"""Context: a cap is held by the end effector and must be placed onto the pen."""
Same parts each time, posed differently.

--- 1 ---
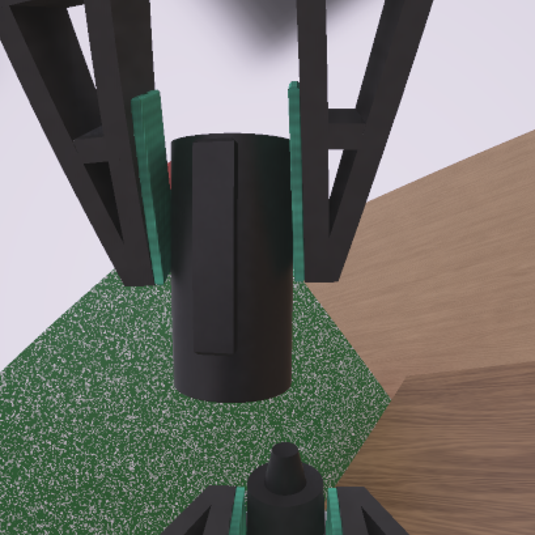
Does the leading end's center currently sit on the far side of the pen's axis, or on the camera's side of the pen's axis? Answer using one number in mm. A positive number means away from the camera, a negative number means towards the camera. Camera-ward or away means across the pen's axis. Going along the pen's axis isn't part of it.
4.7
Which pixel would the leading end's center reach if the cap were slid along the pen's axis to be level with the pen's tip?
[235, 435]

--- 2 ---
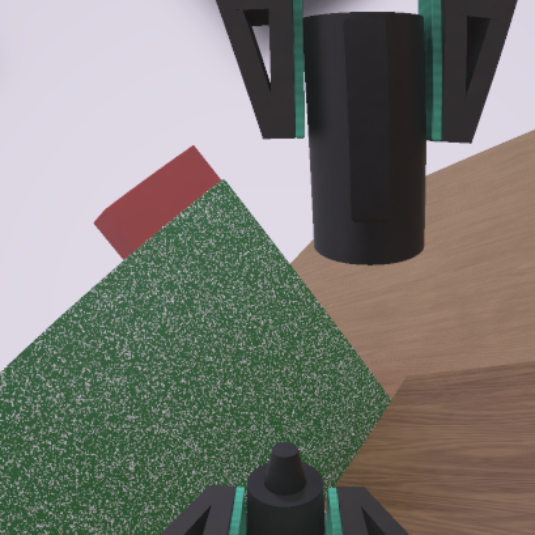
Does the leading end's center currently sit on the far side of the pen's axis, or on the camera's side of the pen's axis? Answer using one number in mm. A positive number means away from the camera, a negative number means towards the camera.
18.1
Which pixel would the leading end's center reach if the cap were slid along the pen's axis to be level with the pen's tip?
[361, 397]

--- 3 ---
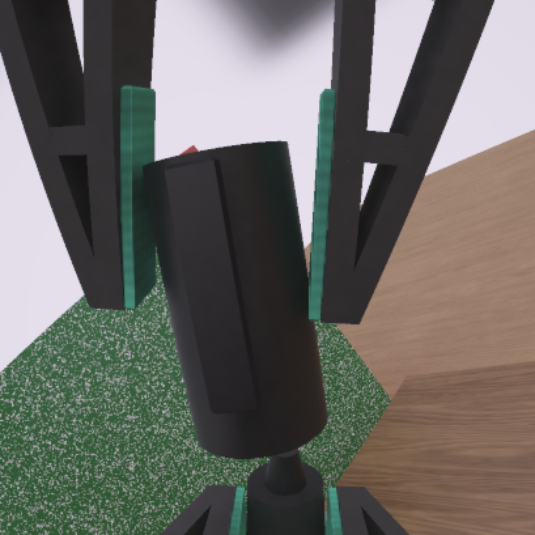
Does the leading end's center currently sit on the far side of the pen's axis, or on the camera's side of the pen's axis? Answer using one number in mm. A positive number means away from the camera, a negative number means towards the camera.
-7.1
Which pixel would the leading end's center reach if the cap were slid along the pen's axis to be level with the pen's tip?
[264, 476]

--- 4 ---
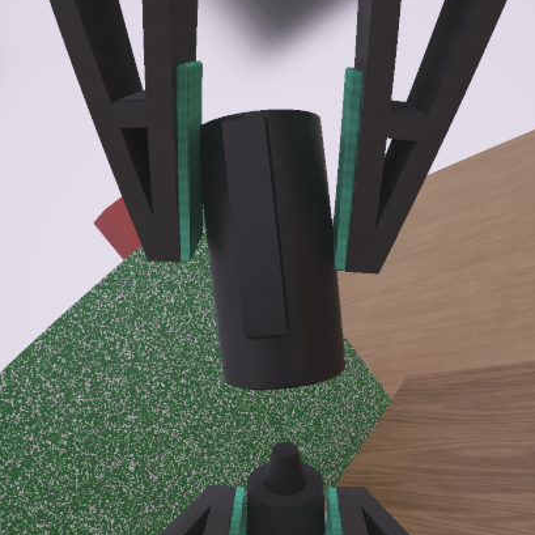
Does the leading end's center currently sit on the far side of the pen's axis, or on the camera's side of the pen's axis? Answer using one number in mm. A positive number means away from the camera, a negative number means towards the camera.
2.0
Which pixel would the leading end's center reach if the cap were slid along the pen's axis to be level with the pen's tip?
[285, 442]

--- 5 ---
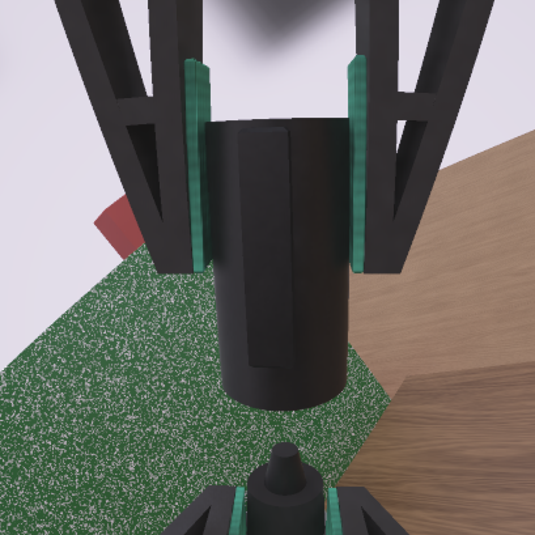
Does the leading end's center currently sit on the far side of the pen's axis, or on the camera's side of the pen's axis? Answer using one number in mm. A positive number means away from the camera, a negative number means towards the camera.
0.0
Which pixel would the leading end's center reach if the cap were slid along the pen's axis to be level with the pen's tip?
[285, 449]
